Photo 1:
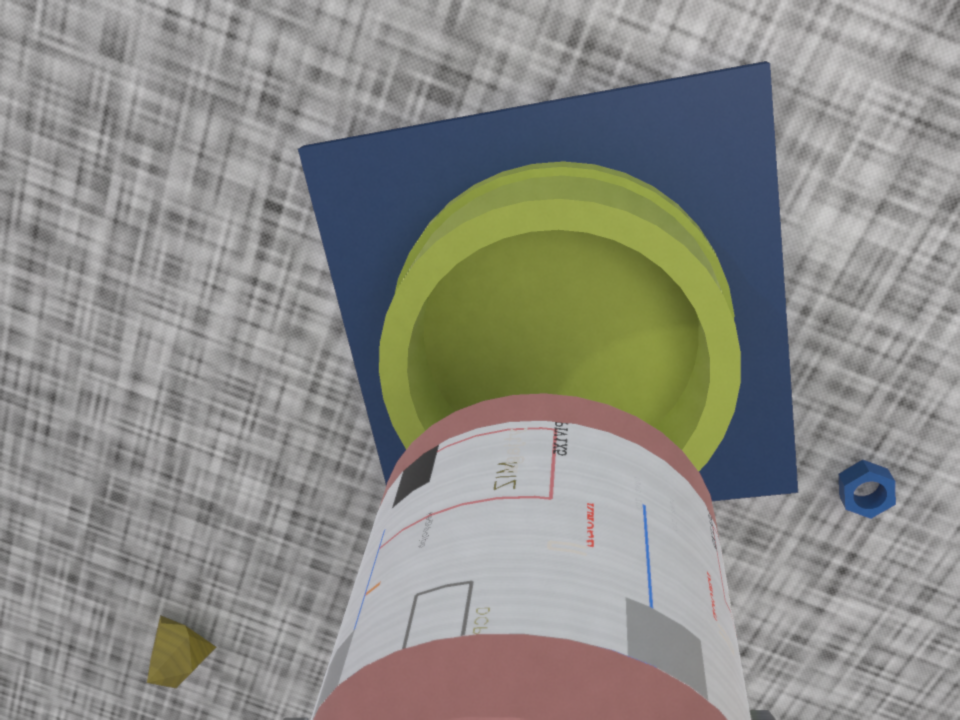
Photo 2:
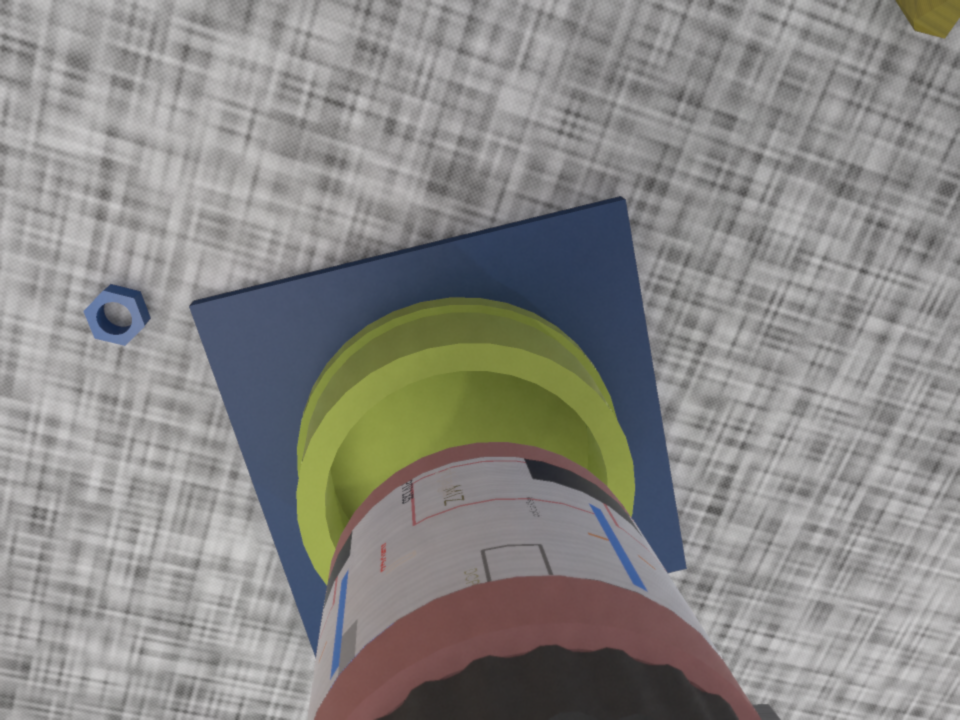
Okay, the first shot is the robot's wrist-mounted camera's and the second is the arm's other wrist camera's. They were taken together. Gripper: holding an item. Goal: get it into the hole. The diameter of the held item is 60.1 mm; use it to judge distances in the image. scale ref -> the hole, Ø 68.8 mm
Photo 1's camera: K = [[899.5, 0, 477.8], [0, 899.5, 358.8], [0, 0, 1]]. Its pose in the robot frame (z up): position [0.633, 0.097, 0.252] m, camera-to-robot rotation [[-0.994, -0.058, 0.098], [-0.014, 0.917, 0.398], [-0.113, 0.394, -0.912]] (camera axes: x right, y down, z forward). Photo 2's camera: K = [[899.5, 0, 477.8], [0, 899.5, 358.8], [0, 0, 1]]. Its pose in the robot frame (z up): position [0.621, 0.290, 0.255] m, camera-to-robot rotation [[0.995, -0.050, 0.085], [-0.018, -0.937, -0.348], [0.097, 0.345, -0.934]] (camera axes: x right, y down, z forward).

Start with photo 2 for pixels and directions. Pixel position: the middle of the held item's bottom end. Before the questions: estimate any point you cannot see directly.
[488, 589]
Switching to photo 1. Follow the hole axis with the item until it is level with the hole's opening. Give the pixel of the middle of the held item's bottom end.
[555, 409]
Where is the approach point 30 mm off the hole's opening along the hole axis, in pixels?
[550, 439]
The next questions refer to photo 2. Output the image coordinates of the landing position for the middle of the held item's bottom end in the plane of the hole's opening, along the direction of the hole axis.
[466, 472]
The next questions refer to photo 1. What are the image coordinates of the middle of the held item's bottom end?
[546, 526]
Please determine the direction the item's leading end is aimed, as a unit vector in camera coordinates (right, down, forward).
[0.11, -0.50, 0.86]
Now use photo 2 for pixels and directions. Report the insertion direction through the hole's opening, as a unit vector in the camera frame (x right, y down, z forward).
[-0.10, -0.34, 0.93]
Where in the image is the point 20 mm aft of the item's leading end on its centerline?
[500, 646]
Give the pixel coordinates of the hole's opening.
[468, 503]
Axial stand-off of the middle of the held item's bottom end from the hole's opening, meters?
0.0479 m
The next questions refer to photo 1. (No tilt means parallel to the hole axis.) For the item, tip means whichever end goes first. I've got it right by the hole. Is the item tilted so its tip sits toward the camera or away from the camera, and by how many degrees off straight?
Tip toward the camera, 7°
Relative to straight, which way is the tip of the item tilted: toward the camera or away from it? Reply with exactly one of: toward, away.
toward
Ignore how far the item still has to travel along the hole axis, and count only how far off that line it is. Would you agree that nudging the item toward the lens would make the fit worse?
No
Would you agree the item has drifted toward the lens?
No
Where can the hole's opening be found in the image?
[555, 376]
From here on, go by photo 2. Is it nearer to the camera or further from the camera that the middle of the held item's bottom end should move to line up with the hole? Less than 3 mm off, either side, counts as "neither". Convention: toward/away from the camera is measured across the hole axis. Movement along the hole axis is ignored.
further
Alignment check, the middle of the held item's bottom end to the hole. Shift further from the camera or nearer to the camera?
further
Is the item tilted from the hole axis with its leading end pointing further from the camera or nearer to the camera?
further
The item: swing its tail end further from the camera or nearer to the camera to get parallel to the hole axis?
further
